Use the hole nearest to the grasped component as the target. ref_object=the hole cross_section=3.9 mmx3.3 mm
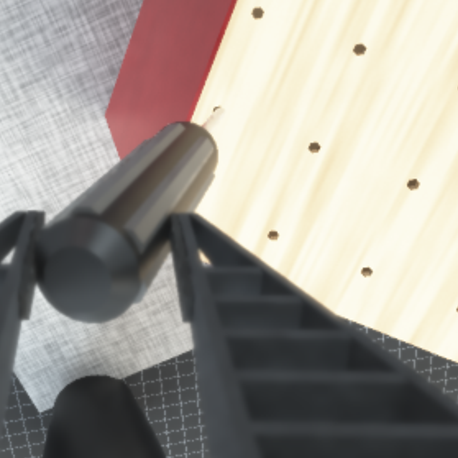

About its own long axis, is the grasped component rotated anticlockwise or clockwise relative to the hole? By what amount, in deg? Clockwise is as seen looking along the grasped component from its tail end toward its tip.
Unclear from this view: somewhere between 12.0 degrees clockwise and 28.0 degrees anticlockwise. I'd look again from closer, or from another side.
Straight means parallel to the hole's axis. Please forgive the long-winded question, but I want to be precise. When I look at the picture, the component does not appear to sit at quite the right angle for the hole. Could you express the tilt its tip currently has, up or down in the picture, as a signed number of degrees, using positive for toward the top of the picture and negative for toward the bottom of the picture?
-2.3°
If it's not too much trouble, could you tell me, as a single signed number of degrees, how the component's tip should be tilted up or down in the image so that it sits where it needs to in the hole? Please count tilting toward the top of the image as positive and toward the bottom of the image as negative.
+2.3°
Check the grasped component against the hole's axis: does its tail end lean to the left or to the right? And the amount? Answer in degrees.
left, 5.4 degrees
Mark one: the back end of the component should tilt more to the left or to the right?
right
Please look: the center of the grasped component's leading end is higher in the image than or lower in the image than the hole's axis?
higher
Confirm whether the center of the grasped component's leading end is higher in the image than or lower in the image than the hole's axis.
higher
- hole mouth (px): (218, 111)
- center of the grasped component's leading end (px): (220, 111)
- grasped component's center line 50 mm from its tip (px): (188, 150)
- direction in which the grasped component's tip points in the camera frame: [0.31, -0.25, 0.92]
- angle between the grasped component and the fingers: 18.3 degrees
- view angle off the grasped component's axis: 13.3 degrees
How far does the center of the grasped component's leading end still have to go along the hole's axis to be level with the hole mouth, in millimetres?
Unclear from nearly end-on: about 0 to 13 mm. A look from the side would help.
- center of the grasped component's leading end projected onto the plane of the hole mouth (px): (222, 106)
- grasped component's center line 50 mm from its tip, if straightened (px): (208, 160)
